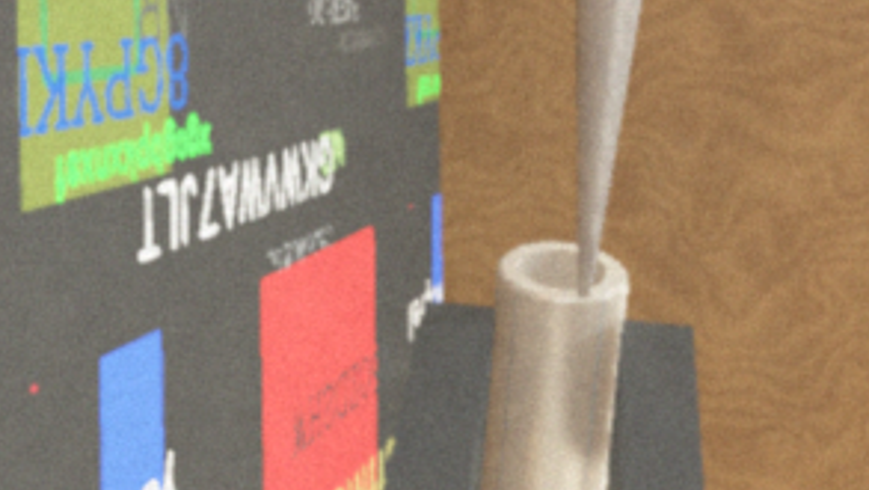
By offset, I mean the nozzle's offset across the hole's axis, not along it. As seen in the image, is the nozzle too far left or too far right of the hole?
Too far right
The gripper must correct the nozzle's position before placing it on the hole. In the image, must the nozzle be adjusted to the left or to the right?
To the left
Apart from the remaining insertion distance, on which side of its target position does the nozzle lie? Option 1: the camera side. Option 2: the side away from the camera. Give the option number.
1
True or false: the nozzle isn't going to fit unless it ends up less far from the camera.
False
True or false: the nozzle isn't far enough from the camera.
True
